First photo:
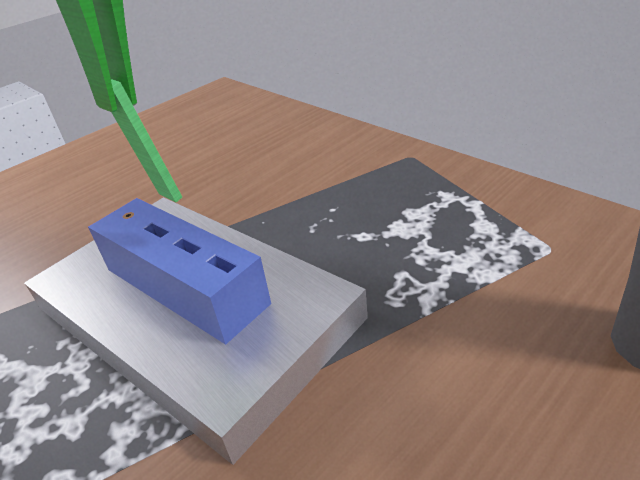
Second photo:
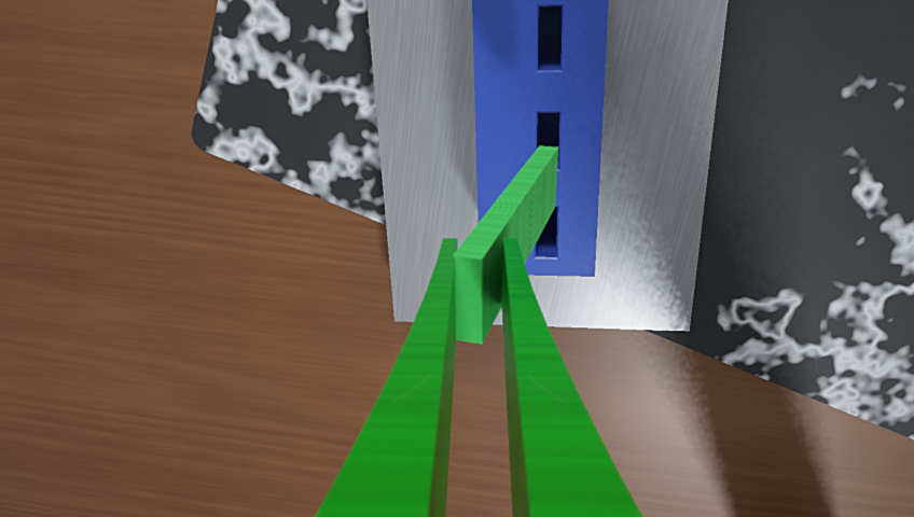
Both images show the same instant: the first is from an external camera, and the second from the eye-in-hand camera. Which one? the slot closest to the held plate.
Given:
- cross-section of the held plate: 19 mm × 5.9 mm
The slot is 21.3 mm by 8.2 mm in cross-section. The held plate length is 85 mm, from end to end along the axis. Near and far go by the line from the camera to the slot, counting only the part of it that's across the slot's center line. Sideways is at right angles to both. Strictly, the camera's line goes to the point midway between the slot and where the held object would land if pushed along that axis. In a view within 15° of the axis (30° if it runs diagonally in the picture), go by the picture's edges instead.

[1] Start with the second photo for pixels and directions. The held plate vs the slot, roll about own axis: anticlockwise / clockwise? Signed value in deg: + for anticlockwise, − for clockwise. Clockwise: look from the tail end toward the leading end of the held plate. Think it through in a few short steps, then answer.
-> Across its leading end, its midline runs from [538, 175] to [557, 177]
Matched to the slot, that would run from [538, 175] to [557, 176]
So it's rolled about 2° clockwise
=> -2
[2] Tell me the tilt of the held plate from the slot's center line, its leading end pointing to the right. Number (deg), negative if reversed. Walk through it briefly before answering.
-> Leading end at [547, 176]
50 mm back along its center line: [509, 235]
If it were straight, that would be at [545, 237]
The difference has a component of 36.1 px to the left
At about 4.16 px/mm, that's 36.1 / 4.16 = 8.7 mm
Its tail end leans asin(8.7 / 50) = 10° that way, so its leading end points to the right
=> 10
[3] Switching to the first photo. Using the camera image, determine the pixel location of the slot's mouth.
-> [187, 245]
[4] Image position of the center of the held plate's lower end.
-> [170, 195]
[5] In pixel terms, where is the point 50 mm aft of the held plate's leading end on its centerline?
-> [135, 134]
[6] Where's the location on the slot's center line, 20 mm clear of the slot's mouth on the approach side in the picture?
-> [179, 223]
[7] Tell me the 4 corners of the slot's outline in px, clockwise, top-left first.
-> [173, 243], [182, 237], [201, 247], [192, 253]
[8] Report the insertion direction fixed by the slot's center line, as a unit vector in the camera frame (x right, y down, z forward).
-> [0.11, 0.78, 0.62]
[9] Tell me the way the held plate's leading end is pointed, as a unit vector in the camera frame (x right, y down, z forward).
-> [0.21, 0.68, 0.70]
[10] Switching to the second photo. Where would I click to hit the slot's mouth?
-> [547, 141]
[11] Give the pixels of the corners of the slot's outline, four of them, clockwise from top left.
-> [537, 112], [559, 112], [558, 169], [536, 169]
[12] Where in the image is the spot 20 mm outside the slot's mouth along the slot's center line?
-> [547, 156]
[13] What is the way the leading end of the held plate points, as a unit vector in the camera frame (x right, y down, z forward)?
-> [0.29, -0.38, 0.87]
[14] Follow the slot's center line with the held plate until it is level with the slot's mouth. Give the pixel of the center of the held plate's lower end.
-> [548, 142]
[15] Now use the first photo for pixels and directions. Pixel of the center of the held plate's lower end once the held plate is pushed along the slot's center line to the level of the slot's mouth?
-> [187, 245]
